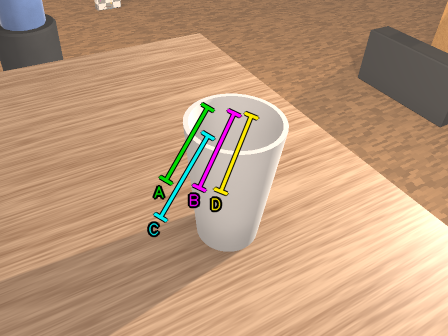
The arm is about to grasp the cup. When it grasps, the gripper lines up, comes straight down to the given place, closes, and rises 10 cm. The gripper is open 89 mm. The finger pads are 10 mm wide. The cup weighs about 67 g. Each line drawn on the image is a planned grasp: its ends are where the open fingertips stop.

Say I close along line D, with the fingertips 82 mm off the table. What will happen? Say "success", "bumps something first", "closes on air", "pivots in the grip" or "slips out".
success
